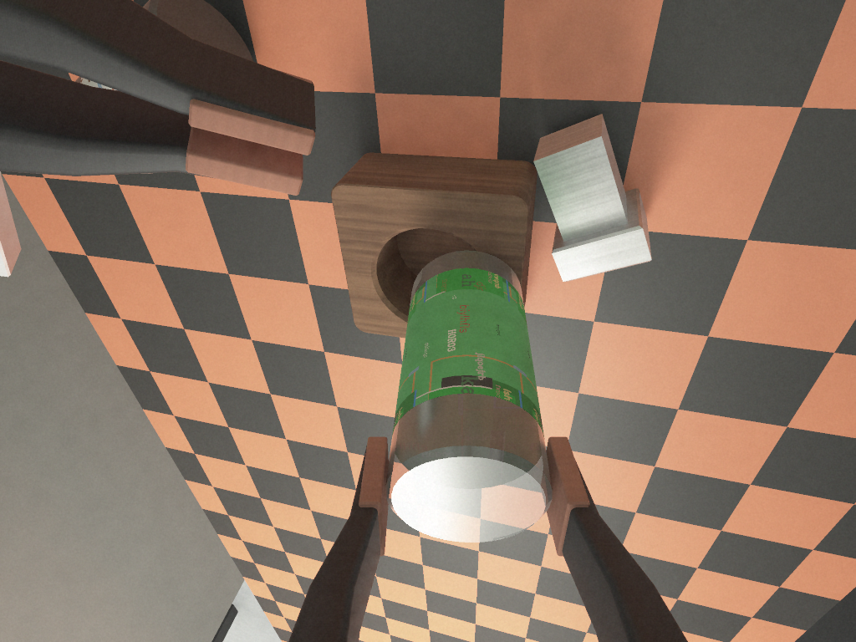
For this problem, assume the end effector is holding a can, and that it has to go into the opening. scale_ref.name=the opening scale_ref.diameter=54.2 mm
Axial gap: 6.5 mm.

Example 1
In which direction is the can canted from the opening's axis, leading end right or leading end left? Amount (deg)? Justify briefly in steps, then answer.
Leading end at x=466, y=295
50 mm back along its center line: x=466, y=375
If it were straight, that would be at x=438, y=373
The difference has a component of 26.7 px right
At about 2.71 px/mm, that's 26.7 / 2.71 = 9.9 mm
Its rear end leans asin(9.9 / 50) = 11° that way, so its leading end points left
Answer: 11 deg left
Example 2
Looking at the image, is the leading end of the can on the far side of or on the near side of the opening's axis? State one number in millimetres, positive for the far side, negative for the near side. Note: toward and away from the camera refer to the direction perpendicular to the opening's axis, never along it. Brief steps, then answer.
Leading end at x=466, y=295, opening at x=430, y=282
Gap along the axis ≈ 6.5 mm
Pushed straight in, it lands at x=469, y=286
Its miss has a component of 10.9 px to the near side
Scale that way ≈ 1.74 px/mm
Offset = 10.9 / 1.74 = 6.3 mm
Answer: -6.3
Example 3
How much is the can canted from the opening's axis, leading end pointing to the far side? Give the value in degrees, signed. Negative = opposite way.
4
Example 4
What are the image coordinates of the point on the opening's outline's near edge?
x=447, y=235
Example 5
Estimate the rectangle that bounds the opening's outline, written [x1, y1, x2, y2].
[375, 230, 488, 328]
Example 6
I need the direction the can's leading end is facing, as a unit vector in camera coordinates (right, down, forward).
[0.06, -0.63, 0.77]
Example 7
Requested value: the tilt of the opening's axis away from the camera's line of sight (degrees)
38
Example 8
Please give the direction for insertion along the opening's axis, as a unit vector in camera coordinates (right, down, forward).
[0.26, -0.62, 0.74]
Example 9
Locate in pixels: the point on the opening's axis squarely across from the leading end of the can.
x=426, y=290
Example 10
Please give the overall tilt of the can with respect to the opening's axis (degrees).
12
